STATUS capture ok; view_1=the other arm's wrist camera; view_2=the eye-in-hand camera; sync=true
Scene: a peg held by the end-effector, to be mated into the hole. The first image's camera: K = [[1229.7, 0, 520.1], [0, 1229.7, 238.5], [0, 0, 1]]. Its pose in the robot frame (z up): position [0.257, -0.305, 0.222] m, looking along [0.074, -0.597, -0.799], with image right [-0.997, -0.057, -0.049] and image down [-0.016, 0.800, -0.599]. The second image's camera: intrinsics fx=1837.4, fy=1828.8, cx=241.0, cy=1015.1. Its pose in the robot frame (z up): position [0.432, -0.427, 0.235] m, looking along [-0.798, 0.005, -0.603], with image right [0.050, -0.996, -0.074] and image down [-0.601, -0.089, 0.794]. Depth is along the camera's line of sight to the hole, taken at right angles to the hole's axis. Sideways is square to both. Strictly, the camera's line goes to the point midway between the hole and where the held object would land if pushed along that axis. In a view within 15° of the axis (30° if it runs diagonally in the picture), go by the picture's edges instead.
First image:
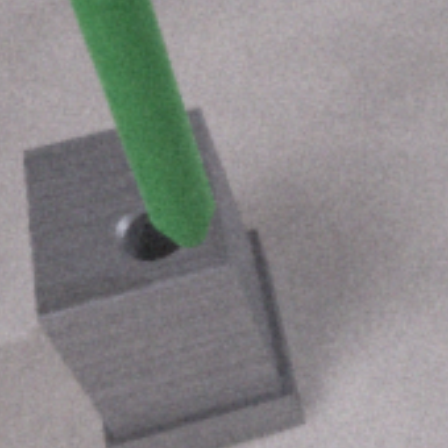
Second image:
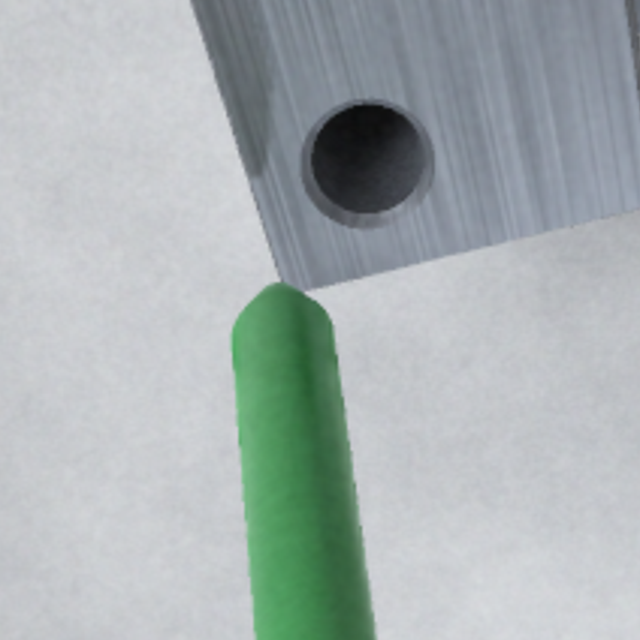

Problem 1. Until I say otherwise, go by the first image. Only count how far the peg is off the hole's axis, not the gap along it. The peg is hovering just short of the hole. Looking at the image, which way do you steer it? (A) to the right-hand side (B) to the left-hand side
B
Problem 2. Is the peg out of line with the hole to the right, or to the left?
right
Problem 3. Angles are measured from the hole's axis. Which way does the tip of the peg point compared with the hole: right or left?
Left
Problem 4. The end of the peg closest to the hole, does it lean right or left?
It leans left.
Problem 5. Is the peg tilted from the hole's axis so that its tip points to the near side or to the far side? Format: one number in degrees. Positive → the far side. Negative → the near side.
-6
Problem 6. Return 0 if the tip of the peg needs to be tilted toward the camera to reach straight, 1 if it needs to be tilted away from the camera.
1
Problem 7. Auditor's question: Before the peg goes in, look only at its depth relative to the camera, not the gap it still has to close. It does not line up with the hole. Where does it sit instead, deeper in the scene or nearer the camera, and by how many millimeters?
Nearer the camera, 12.2 mm
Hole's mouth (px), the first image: [153, 230]
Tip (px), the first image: [191, 237]
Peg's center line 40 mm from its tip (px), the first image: [124, 41]
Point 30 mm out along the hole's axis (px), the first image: [98, 114]
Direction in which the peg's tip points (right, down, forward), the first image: [0.04, 0.69, 0.72]
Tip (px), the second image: [278, 303]
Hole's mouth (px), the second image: [367, 165]
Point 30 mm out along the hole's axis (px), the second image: [356, 334]
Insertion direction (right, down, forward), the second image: [0.07, -0.79, 0.60]
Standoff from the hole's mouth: 8.6 mm
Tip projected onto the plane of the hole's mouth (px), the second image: [283, 258]
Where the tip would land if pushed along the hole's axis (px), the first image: [204, 267]
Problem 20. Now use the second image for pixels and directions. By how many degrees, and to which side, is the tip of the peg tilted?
7° to the left
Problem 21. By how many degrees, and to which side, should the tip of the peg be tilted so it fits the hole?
7° to the right
